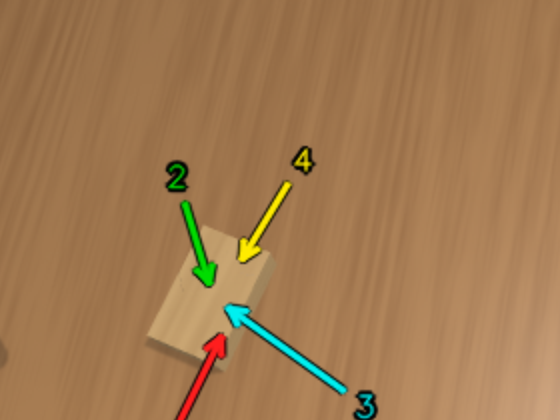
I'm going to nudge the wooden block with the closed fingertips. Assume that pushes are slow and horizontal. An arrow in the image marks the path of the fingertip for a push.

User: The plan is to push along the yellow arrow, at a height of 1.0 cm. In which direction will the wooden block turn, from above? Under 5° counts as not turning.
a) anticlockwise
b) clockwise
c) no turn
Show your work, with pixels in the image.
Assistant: The push goes from [287, 184] to [242, 258].
In the image, it goes mostly down.
The center of mass is at [214, 298].
The push's line passes through the center of mass.
Pushing down, through the center of mass, slides it with almost no turn.
Answer: c
